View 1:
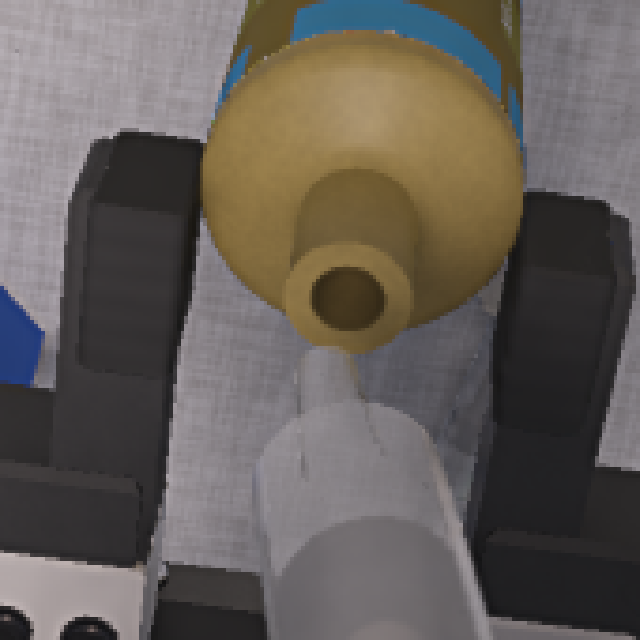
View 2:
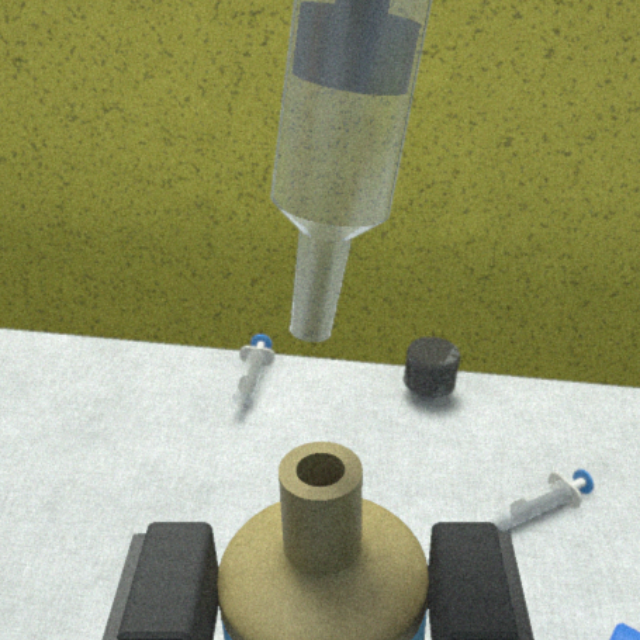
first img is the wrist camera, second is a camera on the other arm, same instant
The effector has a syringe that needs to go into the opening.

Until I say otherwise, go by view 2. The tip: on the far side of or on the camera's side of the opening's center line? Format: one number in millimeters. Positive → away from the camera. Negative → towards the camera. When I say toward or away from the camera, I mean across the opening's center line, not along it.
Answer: 3.8
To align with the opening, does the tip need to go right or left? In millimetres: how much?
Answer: 0.7 mm right
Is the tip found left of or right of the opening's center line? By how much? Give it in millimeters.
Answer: 0.7 mm left
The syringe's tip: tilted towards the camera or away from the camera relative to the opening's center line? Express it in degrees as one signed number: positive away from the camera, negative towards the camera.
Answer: -4
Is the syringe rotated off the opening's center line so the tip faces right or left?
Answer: Left
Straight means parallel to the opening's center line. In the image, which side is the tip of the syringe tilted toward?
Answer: Left
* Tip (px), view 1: (325, 373)
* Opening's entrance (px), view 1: (348, 299)
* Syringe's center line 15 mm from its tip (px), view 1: (348, 484)
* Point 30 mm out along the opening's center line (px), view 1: (317, 525)
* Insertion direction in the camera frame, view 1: [0.00, -0.47, 0.89]
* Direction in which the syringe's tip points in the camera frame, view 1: [-0.17, -0.41, 0.90]
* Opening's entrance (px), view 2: (320, 469)
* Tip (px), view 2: (310, 331)
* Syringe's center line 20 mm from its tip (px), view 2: (337, 157)
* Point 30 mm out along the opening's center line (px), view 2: (314, 245)
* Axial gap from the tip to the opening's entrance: 17.3 mm
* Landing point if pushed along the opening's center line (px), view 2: (314, 448)
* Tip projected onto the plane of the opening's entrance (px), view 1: (342, 256)
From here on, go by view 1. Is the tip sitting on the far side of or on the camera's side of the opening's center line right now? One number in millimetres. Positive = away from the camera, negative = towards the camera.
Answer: -3.8
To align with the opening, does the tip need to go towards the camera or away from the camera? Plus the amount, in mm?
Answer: 3.8 mm away
